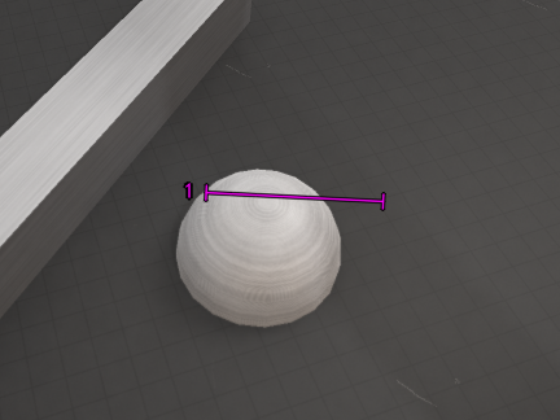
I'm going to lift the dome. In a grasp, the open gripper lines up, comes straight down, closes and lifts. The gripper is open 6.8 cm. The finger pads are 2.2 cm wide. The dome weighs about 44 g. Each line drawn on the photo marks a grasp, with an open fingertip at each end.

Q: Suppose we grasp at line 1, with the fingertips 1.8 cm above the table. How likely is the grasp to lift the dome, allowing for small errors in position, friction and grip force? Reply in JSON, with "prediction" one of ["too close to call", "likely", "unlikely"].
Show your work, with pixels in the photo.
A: Open fingertips: (206, 192) and (383, 201)
Way in: a finger hits the dome at (202, 209).
Answer: {"prediction": "unlikely"}
